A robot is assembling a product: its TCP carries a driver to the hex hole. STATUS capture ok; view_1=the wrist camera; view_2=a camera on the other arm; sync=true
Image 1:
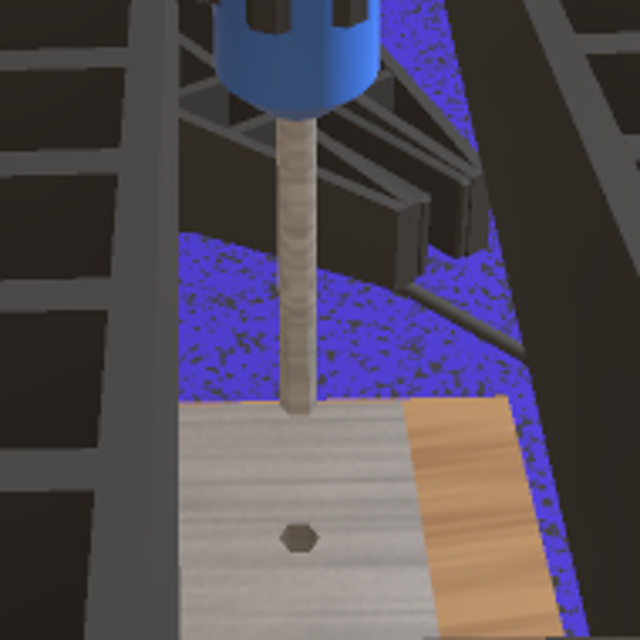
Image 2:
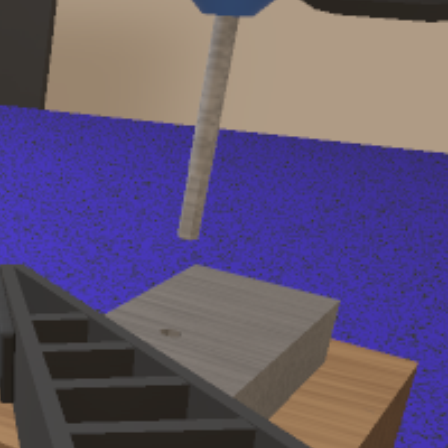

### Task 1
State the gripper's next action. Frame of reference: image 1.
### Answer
It's lined up and straight, so slide it straight in.
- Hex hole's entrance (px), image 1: [299, 537]
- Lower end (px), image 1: [298, 406]
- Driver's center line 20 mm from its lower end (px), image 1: [297, 222]
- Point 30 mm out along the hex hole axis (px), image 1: [295, 277]
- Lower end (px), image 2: [187, 237]
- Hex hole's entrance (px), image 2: [171, 332]
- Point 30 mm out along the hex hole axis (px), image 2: [205, 144]
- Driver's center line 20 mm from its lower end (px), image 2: [211, 105]
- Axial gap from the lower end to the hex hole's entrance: 15.7 mm
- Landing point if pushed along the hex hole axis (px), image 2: [170, 332]
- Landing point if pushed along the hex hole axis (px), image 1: [300, 537]
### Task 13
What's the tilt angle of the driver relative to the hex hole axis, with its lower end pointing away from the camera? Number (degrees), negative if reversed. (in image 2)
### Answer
0
